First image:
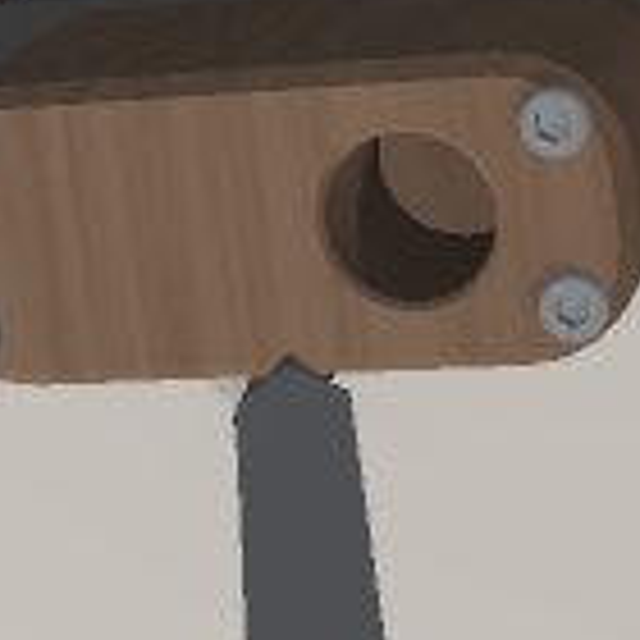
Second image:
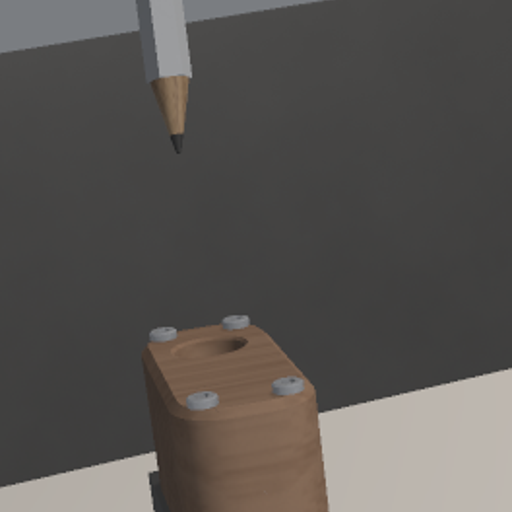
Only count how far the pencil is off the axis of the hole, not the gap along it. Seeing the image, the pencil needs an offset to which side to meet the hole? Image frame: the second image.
The right
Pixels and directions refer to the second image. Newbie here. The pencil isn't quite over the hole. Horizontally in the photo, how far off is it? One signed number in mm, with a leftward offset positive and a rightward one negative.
+1 mm
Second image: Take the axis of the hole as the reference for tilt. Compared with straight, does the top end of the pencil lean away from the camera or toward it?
away
